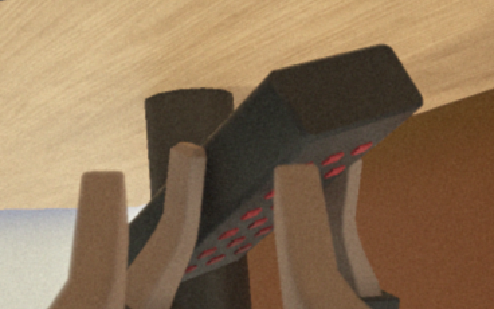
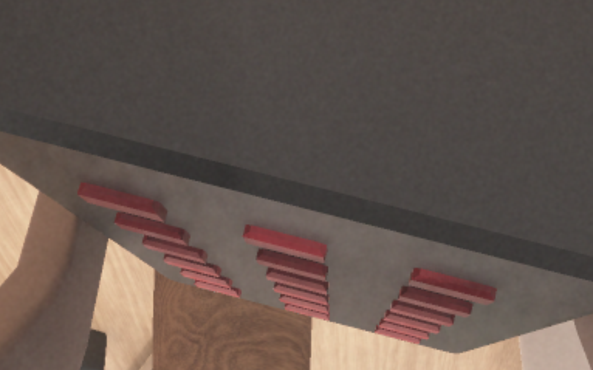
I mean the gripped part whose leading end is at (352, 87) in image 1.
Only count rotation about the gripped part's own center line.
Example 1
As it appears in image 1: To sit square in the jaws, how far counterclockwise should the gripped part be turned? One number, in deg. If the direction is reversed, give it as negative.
-16

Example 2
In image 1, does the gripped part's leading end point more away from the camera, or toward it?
toward

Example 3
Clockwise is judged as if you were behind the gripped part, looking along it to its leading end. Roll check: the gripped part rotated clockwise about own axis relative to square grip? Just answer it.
yes

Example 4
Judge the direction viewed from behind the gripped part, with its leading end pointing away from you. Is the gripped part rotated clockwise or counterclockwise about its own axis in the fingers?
clockwise

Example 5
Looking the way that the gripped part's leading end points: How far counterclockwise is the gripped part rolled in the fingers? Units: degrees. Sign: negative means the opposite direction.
-16
